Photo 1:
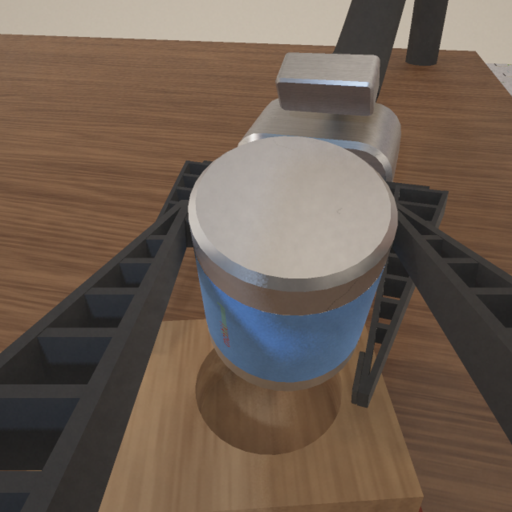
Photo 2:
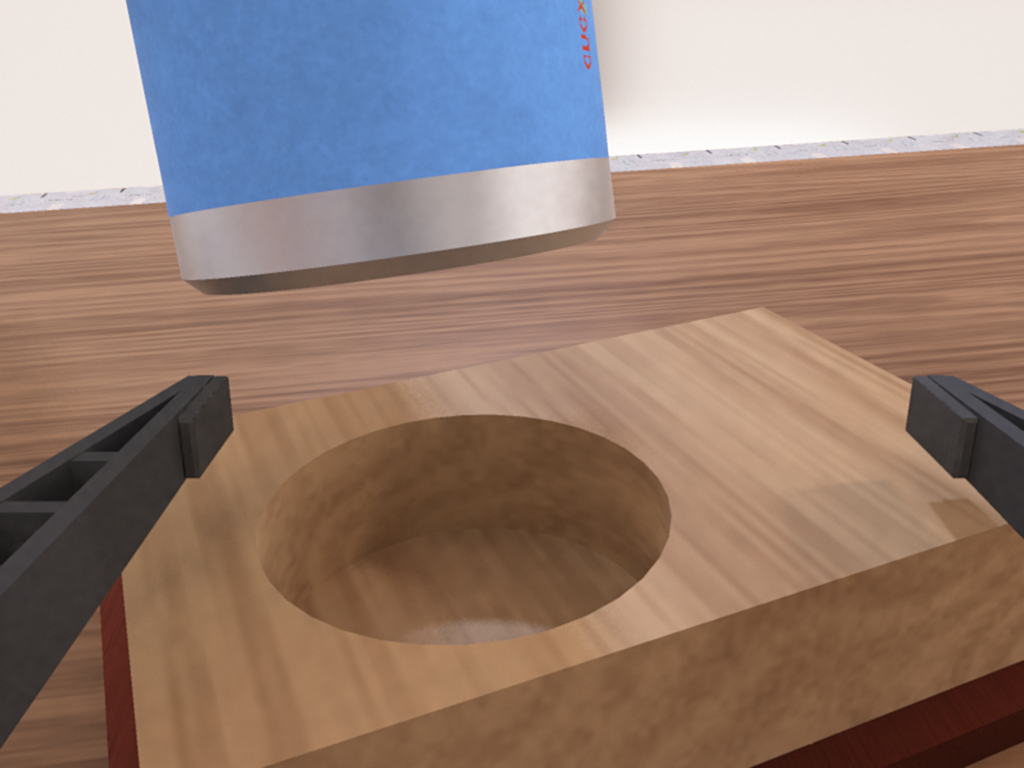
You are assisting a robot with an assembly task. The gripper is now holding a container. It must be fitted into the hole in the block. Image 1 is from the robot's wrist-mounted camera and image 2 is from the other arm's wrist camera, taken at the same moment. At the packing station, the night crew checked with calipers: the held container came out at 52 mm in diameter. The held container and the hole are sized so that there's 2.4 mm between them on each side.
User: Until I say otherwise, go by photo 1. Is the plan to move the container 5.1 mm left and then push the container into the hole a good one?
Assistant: Not yet. Tilt the container's top 15° away from the camera, pivoting on its bottom. Then make that move, and slide it straight in.

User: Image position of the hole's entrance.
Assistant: [268, 382]

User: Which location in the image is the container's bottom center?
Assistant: [283, 317]

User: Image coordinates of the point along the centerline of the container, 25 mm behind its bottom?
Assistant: [286, 276]

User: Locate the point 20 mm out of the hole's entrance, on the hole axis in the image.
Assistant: [268, 346]

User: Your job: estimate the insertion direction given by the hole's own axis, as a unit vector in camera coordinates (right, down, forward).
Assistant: [0.01, 0.85, 0.53]

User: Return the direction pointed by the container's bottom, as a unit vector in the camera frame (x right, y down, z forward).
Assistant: [0.00, 0.68, 0.73]

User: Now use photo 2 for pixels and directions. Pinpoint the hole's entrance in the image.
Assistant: [464, 508]

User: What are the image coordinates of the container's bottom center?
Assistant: [405, 262]

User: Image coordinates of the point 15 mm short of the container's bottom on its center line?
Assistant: [385, 136]

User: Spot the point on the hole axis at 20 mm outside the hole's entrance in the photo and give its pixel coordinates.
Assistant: [455, 377]

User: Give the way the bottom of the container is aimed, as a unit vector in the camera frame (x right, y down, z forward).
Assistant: [0.13, 0.97, 0.19]

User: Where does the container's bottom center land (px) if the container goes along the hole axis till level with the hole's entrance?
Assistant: [427, 512]

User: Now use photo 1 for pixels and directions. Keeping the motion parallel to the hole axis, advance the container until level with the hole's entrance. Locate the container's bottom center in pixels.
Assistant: [281, 384]

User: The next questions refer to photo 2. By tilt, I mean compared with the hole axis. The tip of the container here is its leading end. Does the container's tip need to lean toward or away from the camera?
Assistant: It needs to lean away from the camera.

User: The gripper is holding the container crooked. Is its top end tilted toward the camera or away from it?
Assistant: away

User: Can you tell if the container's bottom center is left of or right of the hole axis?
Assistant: Left

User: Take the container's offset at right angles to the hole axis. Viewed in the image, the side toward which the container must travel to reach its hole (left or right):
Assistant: Right
